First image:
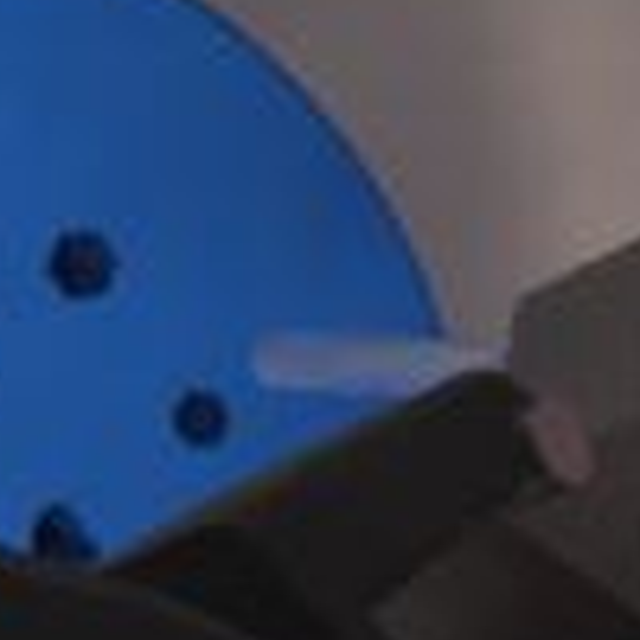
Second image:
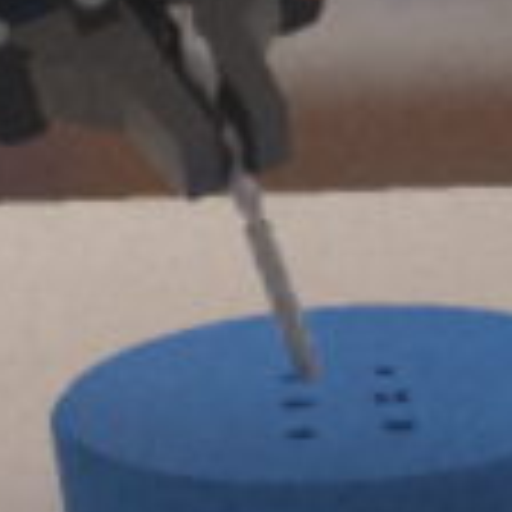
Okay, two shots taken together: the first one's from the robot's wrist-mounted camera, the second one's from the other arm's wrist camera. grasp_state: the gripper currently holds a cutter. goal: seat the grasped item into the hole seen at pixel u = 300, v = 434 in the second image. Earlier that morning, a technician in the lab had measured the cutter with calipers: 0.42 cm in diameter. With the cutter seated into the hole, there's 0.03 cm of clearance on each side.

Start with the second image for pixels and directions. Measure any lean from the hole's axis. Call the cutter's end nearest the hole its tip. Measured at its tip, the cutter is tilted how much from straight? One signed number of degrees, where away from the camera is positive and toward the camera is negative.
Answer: +14°
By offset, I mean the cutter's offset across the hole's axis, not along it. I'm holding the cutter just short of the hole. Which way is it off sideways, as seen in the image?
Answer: Right.
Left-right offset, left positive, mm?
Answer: -2 mm
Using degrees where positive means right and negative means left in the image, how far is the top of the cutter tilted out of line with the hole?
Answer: -13°
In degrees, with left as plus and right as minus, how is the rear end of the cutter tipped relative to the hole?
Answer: +13°
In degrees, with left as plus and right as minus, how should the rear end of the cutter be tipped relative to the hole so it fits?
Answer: -13°
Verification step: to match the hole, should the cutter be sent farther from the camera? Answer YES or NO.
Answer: YES
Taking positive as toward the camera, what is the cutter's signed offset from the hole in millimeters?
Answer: +5 mm
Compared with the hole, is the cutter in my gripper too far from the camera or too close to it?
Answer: It's too close to the camera.
